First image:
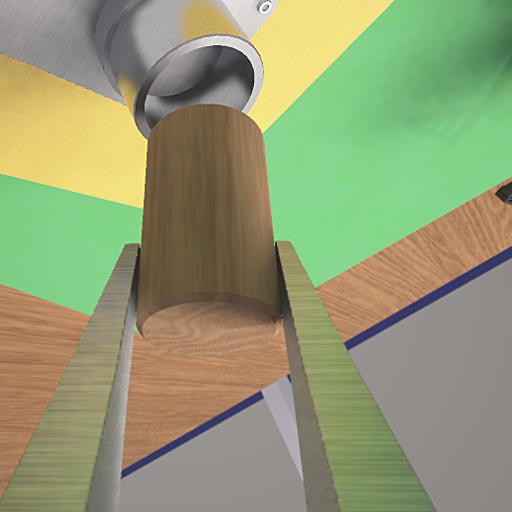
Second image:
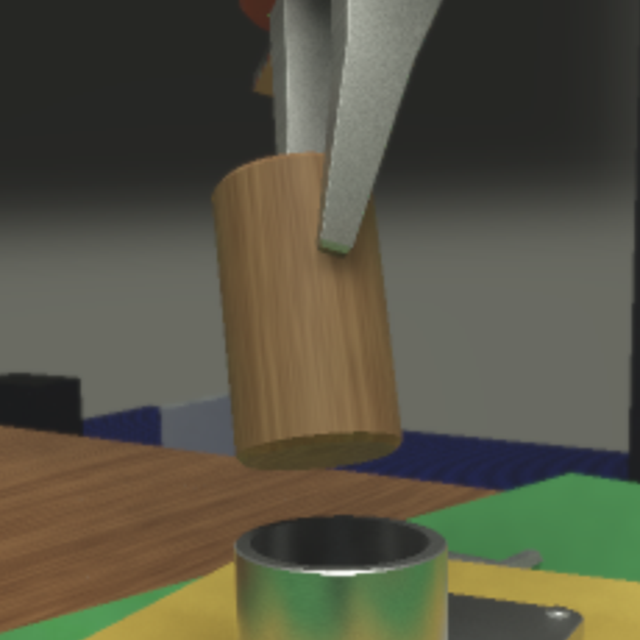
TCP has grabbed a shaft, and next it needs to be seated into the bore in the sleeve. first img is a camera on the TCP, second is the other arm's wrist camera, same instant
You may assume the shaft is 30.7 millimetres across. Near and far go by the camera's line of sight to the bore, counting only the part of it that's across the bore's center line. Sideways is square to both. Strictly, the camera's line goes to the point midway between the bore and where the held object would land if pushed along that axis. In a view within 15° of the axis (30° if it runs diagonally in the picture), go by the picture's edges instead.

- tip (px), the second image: [319, 457]
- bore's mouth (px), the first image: [200, 98]
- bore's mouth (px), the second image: [339, 540]
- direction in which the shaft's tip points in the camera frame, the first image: [0.01, -0.85, 0.53]
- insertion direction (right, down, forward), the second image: [0.04, 0.98, 0.18]
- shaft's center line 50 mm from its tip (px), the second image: [292, 200]
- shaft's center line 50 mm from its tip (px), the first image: [208, 317]
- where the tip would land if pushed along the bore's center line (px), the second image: [321, 535]

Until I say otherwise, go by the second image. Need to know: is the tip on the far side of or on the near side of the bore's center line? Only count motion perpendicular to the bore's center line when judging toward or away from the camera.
far side

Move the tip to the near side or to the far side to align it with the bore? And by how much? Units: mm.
near side, 4 mm
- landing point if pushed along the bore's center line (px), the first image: [185, 108]
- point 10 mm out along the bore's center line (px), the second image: [338, 487]

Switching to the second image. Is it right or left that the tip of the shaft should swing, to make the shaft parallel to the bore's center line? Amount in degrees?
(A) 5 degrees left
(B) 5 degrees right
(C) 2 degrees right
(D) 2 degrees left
A

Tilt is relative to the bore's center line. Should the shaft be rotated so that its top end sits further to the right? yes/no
yes

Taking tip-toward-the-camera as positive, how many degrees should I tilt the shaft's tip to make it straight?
-21 degrees

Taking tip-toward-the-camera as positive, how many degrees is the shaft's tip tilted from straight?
21 degrees
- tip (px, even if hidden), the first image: [205, 145]
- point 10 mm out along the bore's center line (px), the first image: [214, 122]

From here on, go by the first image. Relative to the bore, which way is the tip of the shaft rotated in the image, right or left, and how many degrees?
Right, 19 degrees

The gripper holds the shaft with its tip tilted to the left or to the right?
The tip is tilted to the right.
